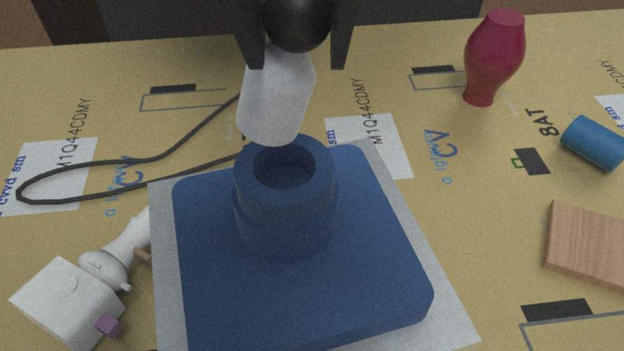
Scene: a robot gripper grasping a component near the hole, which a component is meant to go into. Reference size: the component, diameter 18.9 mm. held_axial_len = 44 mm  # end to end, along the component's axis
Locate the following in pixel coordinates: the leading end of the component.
x=267, y=124
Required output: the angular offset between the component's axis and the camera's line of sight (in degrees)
48 degrees
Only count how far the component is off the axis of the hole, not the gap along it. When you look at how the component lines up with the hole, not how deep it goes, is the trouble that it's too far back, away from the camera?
Yes
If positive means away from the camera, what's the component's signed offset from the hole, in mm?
+4.5 mm
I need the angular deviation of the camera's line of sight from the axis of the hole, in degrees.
43 degrees
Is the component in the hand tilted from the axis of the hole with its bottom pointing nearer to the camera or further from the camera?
further
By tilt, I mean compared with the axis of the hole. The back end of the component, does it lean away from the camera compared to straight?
No
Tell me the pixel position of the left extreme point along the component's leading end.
x=236, y=120
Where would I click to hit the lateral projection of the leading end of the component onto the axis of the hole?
x=281, y=133
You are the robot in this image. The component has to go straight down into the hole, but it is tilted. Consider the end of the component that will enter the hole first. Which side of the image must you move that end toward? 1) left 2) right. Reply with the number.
2
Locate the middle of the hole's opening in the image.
x=284, y=165
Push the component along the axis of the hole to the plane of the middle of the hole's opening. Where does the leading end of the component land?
x=270, y=156
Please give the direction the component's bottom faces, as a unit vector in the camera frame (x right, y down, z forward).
[-0.28, 0.64, 0.72]
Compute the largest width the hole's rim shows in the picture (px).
64 px
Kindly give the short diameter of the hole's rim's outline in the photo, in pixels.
46 px
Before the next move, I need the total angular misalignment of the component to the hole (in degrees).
16 degrees
